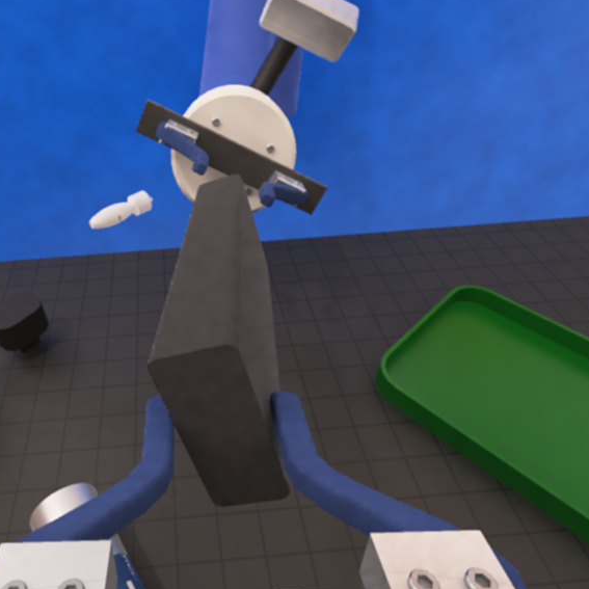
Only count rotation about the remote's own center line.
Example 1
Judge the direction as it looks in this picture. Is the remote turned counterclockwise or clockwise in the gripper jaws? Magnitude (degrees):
Counterclockwise, 18°
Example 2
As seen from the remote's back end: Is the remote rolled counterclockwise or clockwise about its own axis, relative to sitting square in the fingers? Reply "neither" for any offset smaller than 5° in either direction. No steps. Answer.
Counterclockwise
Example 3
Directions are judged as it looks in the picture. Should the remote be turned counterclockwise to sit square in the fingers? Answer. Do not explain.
No
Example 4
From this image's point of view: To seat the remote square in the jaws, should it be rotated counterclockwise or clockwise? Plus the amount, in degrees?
Clockwise, 18°
